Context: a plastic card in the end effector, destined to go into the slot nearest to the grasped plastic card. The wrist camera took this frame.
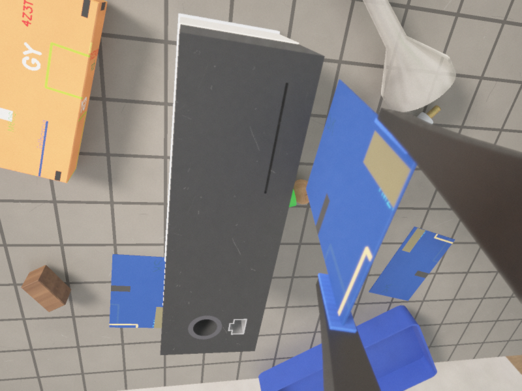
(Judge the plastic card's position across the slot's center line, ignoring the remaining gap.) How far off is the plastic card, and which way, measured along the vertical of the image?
1.6 mm toward the top

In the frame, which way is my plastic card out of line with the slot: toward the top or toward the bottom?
top

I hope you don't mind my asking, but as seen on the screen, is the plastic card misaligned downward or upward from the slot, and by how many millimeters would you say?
Upward, 1.6 mm

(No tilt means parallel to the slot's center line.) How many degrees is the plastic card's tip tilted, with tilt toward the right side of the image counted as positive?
10°

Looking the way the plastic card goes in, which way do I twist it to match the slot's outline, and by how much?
Counterclockwise, 2°

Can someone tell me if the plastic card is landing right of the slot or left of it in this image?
It's landing right of it.

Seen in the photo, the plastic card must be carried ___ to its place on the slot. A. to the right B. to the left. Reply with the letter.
B

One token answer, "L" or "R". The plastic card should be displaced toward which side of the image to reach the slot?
L
